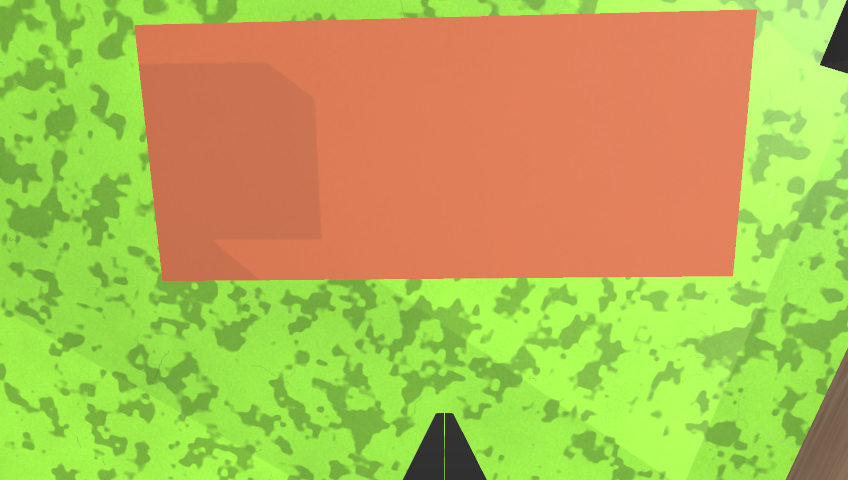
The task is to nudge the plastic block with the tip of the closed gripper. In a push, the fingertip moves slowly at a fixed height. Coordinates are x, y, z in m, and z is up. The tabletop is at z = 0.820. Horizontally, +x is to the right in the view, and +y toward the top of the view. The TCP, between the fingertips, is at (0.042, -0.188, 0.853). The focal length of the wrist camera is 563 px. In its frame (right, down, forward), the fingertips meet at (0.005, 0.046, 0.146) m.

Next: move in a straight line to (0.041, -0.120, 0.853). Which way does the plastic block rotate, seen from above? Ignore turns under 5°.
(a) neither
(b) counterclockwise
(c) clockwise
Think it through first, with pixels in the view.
The push goes from (444, 418) to (440, 153).
In the view, it goes mostly up.
The center of mass is at (441, 148).
The push's line passes through the center of mass.
Pushing up, through the center of mass, slides it with almost no turn.
Answer: a

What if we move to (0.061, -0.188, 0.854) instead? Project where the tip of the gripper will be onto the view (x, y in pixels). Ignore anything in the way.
(518, 422)

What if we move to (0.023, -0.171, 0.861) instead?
(365, 368)
